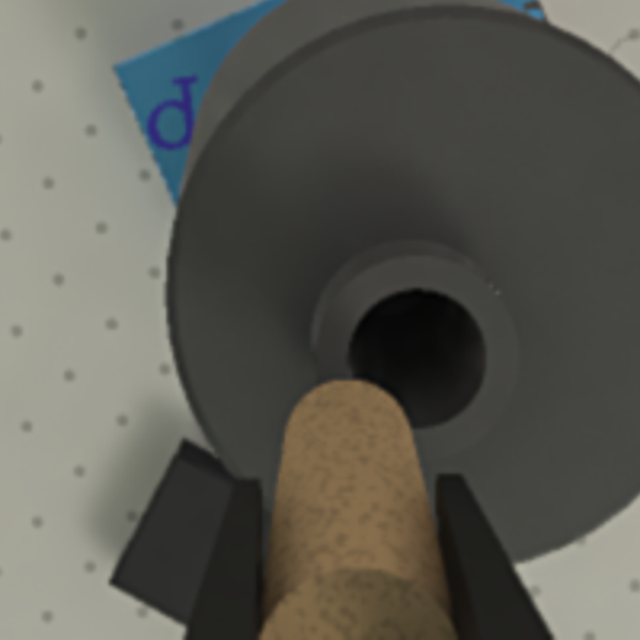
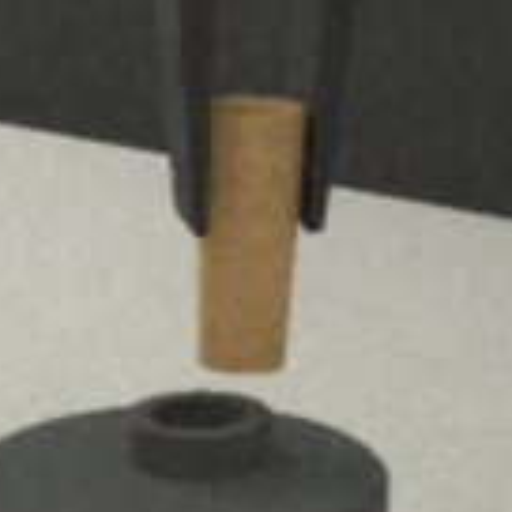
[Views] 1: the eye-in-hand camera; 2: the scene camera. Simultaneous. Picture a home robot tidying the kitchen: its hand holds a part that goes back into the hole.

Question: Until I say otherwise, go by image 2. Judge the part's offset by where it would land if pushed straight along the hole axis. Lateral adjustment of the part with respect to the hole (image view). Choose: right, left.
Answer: Left

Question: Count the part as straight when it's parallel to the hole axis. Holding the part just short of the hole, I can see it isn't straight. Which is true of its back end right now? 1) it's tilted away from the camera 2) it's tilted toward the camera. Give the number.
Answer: 1

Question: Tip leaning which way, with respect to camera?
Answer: Toward the camera.

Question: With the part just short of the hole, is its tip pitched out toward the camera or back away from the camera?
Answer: Out toward the camera

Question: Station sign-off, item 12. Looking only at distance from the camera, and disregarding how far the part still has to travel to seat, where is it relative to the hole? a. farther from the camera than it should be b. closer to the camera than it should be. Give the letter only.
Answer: a

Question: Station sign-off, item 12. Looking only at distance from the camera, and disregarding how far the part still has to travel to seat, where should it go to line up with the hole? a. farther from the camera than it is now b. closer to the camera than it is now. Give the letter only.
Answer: b

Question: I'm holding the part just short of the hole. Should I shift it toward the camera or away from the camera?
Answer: I should shift it toward the camera.

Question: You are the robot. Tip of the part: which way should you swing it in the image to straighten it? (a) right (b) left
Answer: a

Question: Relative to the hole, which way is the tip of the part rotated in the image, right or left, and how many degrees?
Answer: Left, 3 degrees
